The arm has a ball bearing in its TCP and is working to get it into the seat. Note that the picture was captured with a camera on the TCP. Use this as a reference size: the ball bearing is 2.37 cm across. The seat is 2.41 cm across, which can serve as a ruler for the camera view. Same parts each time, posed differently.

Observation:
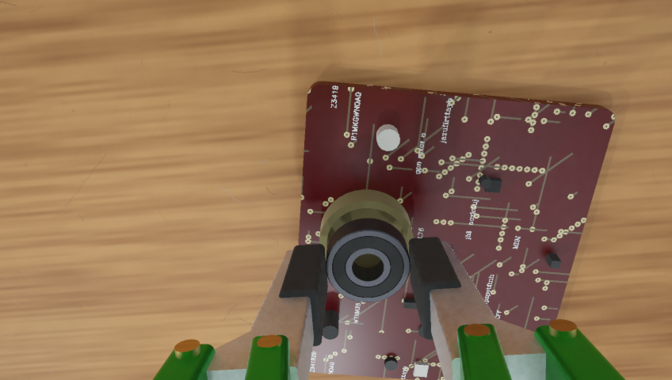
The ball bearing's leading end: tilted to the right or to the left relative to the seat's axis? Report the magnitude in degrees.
0°
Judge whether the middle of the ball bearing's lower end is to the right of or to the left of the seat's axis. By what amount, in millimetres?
0.0 mm
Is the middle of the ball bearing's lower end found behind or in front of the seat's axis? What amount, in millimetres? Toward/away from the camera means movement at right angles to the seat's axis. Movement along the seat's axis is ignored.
In front, 0.1 mm
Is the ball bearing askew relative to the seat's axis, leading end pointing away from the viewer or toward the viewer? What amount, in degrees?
0°
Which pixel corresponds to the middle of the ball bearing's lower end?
(367, 254)
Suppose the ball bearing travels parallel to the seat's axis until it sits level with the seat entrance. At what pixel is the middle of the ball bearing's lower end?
(366, 243)

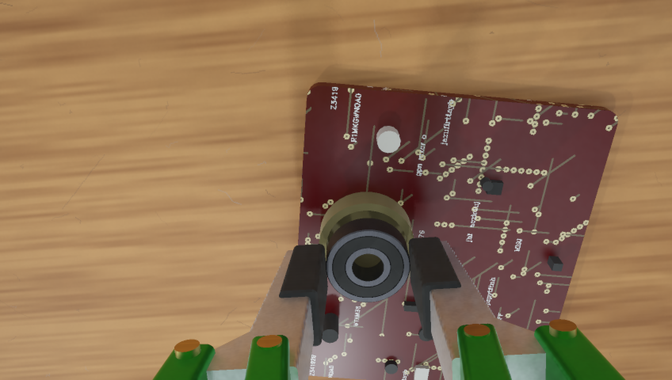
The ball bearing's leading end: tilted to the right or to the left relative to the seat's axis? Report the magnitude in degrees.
0°
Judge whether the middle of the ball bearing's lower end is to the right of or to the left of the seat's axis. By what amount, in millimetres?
0.0 mm
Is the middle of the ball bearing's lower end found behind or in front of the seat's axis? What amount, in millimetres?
0.0 mm
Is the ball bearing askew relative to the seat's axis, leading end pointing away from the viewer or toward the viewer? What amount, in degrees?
0°
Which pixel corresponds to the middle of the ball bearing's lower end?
(367, 254)
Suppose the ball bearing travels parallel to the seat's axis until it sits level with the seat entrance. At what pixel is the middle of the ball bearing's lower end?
(366, 246)

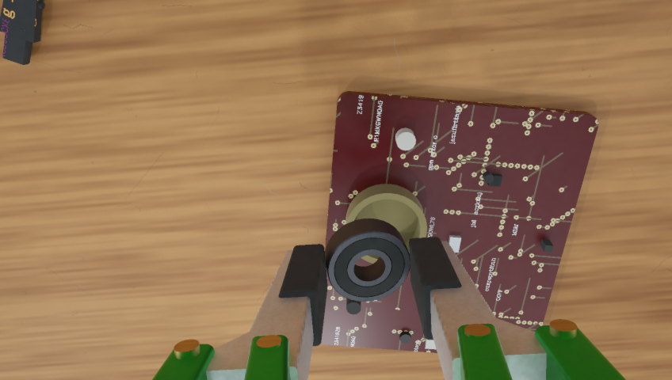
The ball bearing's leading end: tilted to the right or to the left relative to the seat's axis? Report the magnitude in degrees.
Left, 8°
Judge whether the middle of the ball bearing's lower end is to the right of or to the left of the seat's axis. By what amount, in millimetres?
Left, 7.6 mm
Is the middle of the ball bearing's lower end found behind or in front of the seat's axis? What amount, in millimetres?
In front, 10.2 mm
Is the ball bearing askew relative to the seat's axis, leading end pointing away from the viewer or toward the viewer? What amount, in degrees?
Toward, 5°
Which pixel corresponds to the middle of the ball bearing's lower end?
(364, 253)
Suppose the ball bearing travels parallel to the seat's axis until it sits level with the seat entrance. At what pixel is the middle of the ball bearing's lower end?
(362, 206)

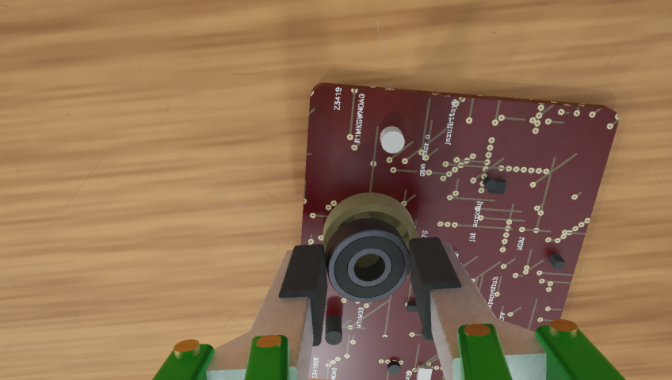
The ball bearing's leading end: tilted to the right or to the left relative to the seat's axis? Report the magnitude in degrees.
Left, 7°
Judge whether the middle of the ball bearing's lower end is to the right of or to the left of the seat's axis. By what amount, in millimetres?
Left, 2.0 mm
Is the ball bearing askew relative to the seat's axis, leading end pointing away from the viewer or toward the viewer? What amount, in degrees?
Toward, 1°
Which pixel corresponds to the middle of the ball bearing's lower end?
(364, 254)
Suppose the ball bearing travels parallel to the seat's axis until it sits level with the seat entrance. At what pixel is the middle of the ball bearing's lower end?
(364, 247)

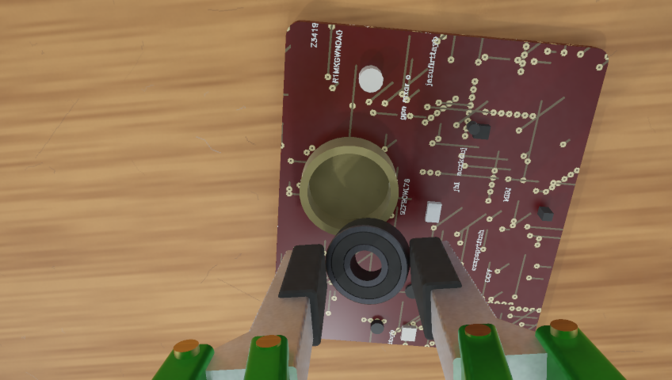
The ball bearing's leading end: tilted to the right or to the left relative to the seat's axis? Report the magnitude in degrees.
Right, 12°
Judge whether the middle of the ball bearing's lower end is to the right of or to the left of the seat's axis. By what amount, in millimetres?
Right, 5.4 mm
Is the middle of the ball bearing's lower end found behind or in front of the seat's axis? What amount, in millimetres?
Behind, 18.3 mm
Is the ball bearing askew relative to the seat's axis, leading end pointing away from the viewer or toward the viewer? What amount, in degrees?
Away, 10°
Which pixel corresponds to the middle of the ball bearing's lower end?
(370, 256)
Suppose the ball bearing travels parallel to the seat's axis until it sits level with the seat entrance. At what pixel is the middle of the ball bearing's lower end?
(369, 247)

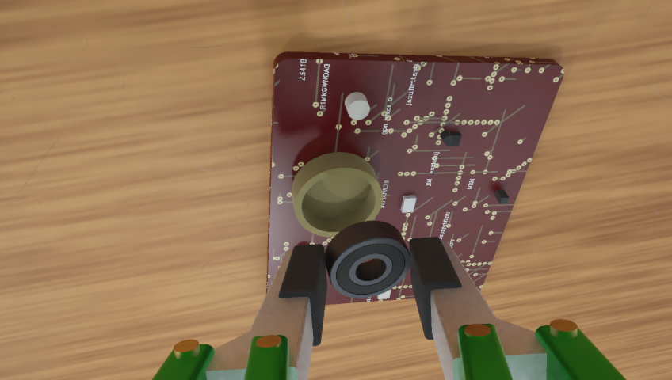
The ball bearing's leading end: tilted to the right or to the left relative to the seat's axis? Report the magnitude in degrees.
Left, 3°
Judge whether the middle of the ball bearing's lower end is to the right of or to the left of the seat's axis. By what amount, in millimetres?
Right, 3.4 mm
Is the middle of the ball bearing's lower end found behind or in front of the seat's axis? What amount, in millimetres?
Behind, 1.6 mm
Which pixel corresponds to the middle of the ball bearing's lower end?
(364, 251)
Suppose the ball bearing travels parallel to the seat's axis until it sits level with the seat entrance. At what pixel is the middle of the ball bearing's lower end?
(350, 204)

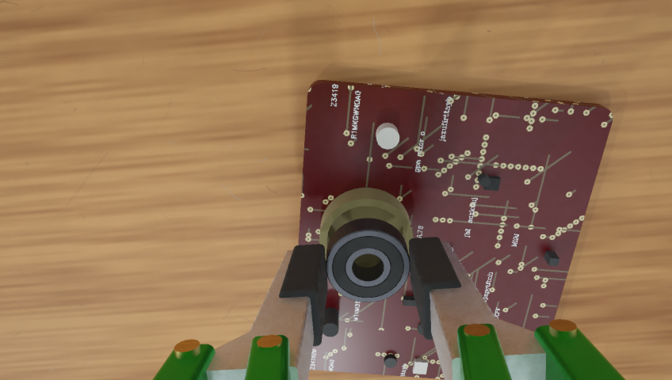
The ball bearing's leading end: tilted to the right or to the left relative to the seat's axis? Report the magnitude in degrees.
0°
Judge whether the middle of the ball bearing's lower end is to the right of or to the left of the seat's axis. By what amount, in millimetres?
0.0 mm
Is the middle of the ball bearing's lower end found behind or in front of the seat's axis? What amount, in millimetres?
0.0 mm
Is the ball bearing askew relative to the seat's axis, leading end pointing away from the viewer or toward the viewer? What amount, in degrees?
0°
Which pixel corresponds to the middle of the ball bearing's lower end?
(366, 254)
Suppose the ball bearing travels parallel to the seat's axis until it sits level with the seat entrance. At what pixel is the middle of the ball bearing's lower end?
(366, 241)

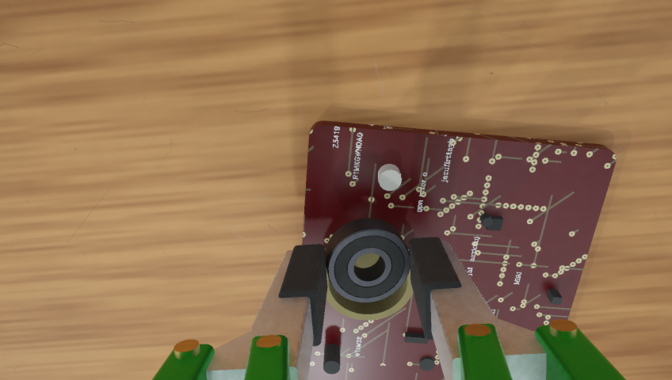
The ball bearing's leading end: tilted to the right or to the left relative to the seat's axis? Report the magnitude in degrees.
Left, 9°
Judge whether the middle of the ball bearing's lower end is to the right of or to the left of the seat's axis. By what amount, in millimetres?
Left, 0.5 mm
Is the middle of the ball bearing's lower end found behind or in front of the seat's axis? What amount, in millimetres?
In front, 10.7 mm
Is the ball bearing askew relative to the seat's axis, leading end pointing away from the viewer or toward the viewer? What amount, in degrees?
0°
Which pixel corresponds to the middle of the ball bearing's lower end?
(364, 254)
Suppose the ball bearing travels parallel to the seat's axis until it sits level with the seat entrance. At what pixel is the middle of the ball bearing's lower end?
(364, 251)
